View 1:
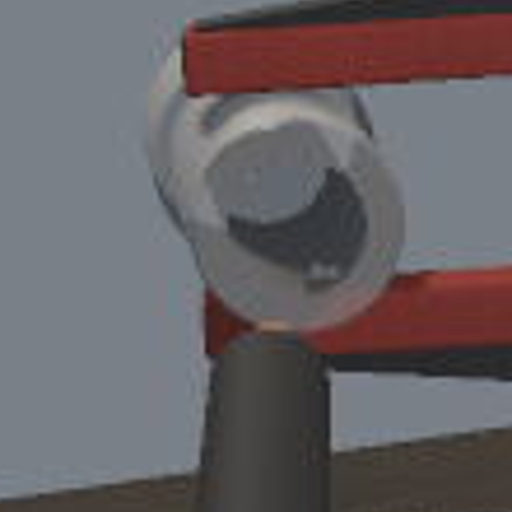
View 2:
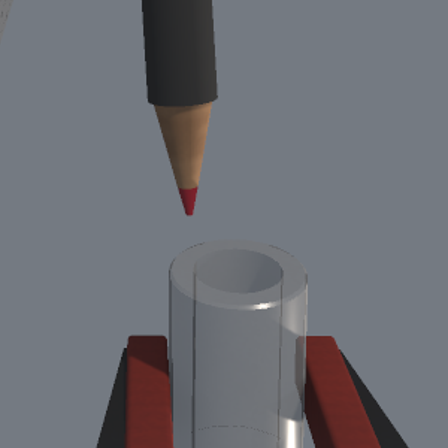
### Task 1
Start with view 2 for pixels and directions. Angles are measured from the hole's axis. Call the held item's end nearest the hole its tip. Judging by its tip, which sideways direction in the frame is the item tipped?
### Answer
Right
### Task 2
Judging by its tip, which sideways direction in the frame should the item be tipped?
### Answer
Left
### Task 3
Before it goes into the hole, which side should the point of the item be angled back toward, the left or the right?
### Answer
It should be angled back toward the left.
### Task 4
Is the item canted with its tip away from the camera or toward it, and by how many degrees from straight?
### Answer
Tip toward the camera, 6°
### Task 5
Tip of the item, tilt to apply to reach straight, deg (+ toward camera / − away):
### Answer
-6°
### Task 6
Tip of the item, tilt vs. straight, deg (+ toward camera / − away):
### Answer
6°
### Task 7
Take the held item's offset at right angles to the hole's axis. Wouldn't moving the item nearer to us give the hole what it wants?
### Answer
Yes
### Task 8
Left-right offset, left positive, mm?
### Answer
6.9 mm
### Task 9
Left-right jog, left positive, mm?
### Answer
-6.9 mm
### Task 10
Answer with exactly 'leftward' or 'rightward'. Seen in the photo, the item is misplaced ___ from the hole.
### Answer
leftward
